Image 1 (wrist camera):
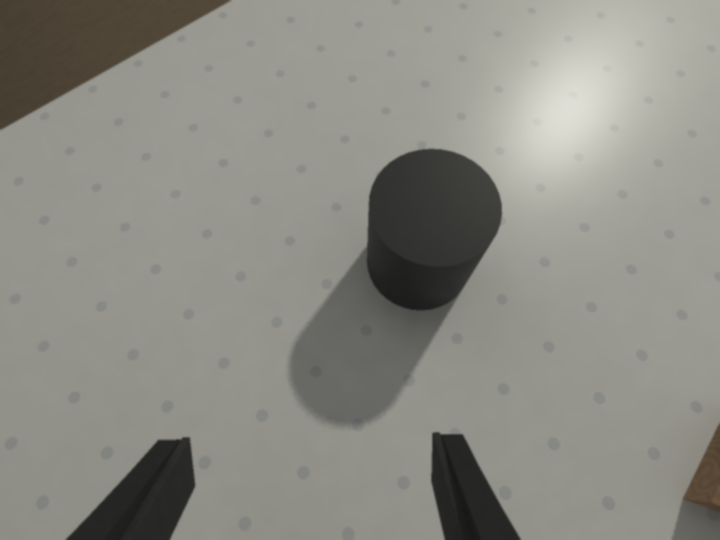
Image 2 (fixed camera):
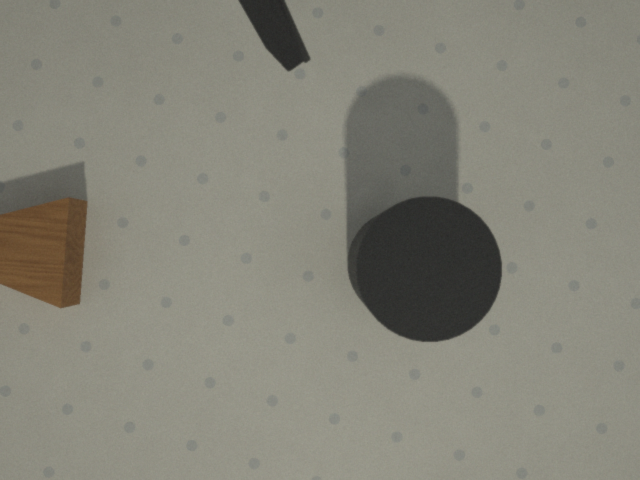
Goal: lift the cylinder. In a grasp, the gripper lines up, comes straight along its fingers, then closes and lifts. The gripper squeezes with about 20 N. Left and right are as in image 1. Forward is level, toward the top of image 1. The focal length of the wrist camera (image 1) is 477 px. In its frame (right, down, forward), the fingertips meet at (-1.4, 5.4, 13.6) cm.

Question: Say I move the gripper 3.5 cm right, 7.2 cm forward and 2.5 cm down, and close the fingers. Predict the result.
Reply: It's held firmly, and lifts cleanly.
